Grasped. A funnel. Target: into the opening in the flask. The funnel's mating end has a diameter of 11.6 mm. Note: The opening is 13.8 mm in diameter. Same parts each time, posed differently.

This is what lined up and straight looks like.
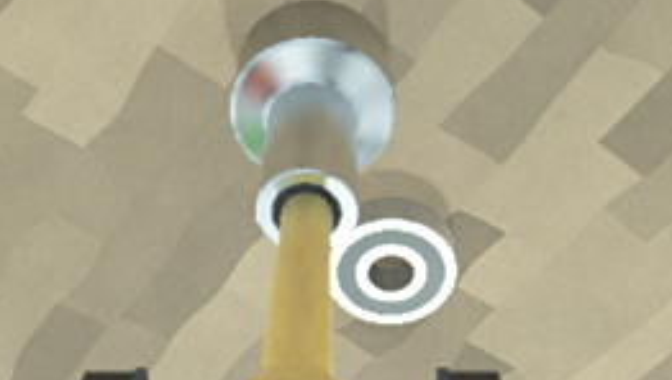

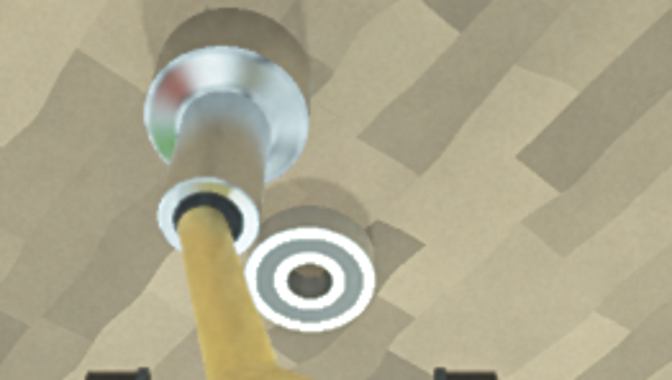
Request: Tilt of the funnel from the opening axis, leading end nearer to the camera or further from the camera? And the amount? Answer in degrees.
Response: 6° further
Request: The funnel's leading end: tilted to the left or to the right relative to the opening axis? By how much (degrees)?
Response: 14° left
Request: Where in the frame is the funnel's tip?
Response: (202, 227)

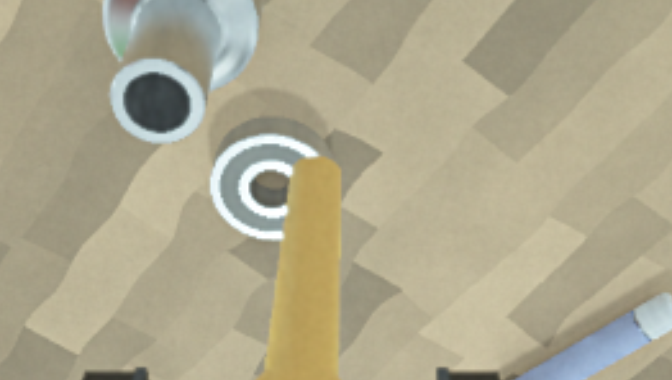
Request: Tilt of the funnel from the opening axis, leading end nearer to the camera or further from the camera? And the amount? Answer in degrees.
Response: 11° nearer
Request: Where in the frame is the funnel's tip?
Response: (316, 174)

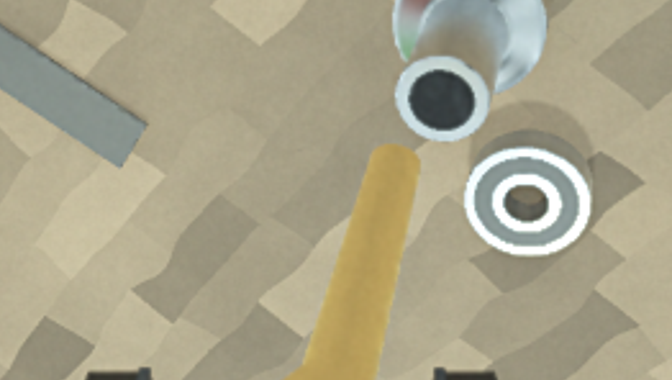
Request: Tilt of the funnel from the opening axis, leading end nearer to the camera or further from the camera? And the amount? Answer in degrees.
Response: 15° nearer
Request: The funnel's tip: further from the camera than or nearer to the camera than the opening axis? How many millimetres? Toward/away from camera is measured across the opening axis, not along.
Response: 1.8 mm nearer
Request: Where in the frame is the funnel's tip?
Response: (395, 162)

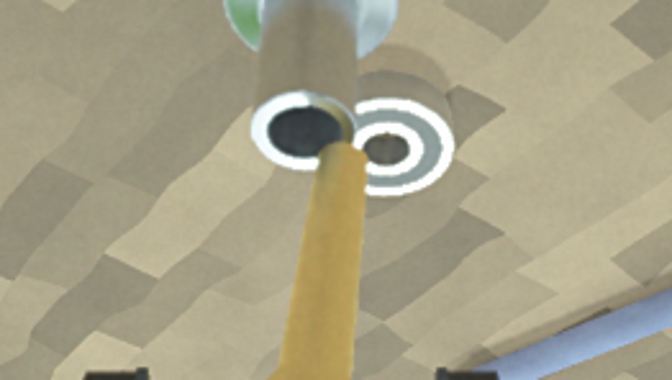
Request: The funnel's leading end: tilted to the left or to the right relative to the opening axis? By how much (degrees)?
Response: 5° right
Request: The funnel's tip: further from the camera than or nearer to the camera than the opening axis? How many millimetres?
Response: 3.0 mm further
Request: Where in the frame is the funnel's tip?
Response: (343, 160)

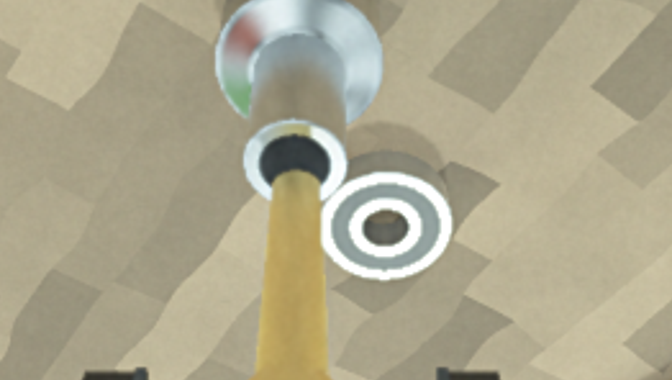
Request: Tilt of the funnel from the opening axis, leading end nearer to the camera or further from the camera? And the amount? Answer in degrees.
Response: 4° nearer
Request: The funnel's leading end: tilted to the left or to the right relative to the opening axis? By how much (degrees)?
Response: 1° left
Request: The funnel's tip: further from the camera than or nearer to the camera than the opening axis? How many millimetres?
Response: 3.3 mm further
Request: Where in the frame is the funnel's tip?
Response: (296, 190)

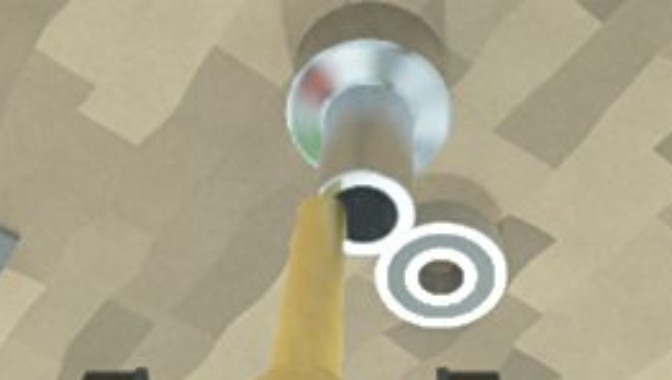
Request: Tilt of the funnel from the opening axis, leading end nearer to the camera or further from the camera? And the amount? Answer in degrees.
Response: 0°
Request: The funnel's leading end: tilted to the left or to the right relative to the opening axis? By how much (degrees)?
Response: 0°
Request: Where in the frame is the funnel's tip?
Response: (321, 214)

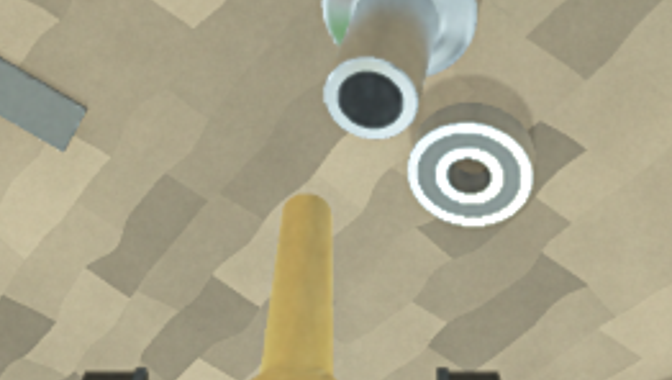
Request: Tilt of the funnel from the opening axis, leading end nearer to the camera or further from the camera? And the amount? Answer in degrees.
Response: 7° further
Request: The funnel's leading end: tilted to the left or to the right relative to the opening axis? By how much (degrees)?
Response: 9° left
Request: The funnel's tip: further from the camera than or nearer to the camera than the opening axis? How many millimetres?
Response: 9.5 mm further
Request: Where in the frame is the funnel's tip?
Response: (306, 213)
